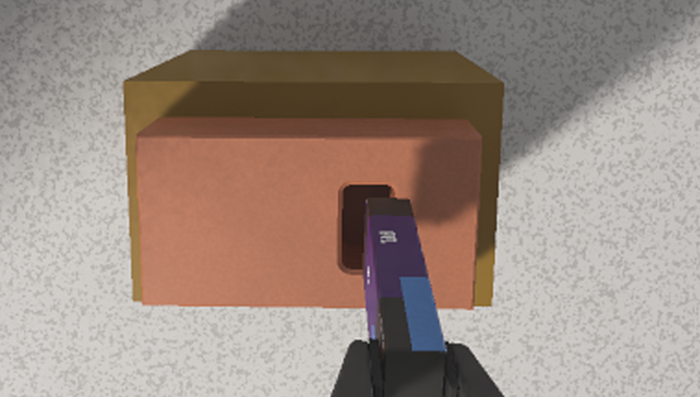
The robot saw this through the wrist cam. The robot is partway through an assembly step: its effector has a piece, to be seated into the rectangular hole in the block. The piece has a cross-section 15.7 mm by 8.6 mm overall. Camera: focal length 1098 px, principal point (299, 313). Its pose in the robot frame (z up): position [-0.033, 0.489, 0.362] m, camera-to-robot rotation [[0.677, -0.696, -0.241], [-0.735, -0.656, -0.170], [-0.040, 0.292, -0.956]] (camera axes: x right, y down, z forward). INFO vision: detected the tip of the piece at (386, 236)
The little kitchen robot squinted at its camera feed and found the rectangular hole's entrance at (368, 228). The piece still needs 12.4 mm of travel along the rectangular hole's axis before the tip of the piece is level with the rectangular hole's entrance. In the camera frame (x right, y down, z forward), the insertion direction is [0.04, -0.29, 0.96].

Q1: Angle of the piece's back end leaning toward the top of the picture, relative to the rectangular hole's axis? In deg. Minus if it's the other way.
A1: -6
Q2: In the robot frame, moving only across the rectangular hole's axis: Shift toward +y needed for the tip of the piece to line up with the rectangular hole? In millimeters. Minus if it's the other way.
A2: 1.5
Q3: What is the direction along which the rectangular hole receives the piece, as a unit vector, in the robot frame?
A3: [0.00, 0.00, -1.00]
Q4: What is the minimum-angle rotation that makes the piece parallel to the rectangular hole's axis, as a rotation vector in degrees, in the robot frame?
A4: [-4, 3, 0]
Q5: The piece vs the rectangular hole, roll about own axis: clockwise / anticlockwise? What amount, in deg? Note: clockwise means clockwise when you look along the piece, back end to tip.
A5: 1° clockwise
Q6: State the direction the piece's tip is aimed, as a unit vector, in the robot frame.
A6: [0.06, 0.08, -1.00]
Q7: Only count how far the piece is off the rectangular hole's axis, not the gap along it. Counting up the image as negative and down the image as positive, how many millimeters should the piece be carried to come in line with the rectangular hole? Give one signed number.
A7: +1.3 mm
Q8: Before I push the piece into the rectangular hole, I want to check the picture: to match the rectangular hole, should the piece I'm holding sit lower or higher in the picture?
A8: lower
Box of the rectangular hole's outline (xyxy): [341, 185, 395, 270]
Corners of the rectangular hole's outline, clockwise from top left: (342, 185), (395, 185), (393, 270), (341, 270)
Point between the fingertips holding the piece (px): (407, 353)
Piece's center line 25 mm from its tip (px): (393, 282)
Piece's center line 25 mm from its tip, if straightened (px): (391, 268)
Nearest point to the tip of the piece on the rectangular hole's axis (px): (369, 242)
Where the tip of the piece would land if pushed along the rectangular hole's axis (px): (384, 222)
